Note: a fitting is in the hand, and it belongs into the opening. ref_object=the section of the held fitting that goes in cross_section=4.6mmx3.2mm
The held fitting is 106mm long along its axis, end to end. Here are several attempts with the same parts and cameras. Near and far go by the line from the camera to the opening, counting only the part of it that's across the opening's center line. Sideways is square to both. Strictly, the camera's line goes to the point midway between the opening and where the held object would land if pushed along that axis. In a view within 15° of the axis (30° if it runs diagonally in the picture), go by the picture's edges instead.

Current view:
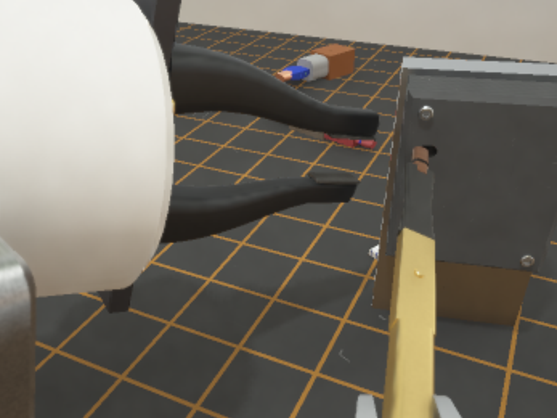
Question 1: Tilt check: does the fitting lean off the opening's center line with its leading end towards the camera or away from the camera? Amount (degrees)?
1° away
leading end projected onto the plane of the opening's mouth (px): (420,150)

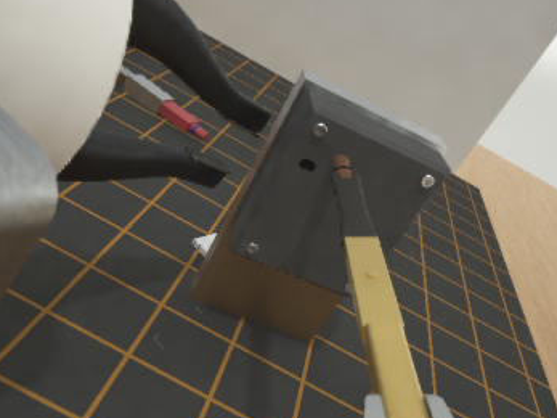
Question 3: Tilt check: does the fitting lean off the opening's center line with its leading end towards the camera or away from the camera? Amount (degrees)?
2° away
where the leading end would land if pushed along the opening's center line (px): (339,159)

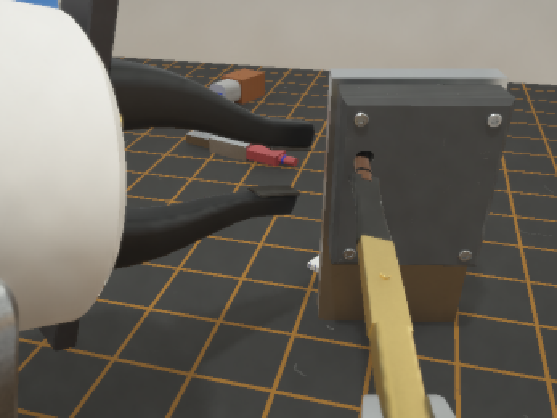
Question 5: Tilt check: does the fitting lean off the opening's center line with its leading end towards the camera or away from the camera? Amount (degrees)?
1° away
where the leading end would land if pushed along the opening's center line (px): (361,161)

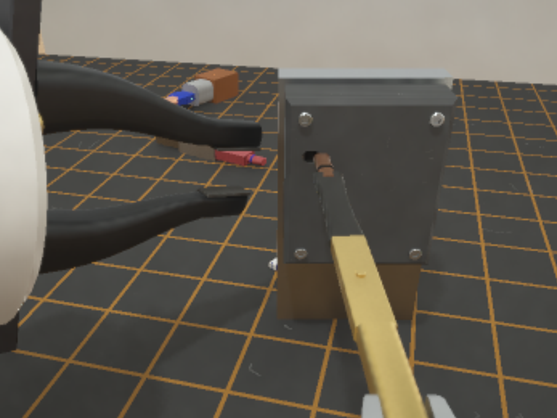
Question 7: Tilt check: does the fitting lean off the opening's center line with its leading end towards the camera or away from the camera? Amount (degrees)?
1° towards
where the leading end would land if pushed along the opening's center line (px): (321,157)

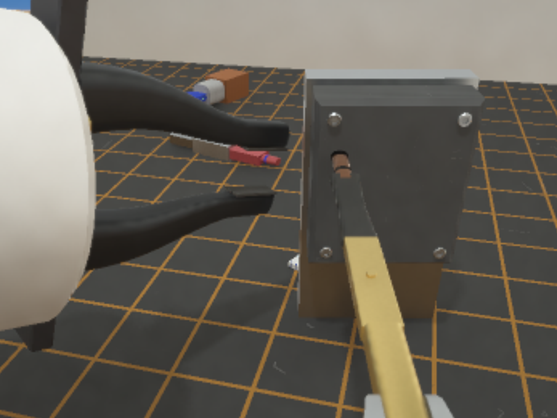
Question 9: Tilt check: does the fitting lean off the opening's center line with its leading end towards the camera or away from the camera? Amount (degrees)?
0°
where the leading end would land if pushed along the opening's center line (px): (339,156)

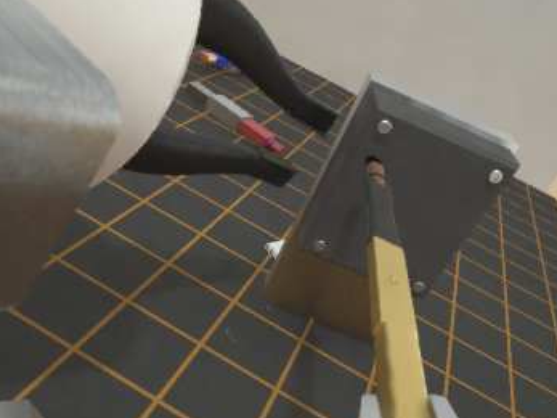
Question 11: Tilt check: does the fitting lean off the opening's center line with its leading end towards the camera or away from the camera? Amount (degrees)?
0°
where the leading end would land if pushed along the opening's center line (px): (374,159)

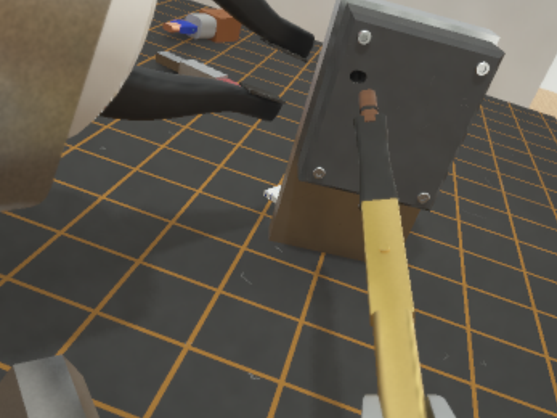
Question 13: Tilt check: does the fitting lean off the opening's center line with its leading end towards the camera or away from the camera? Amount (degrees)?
8° towards
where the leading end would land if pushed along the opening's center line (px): (358,73)
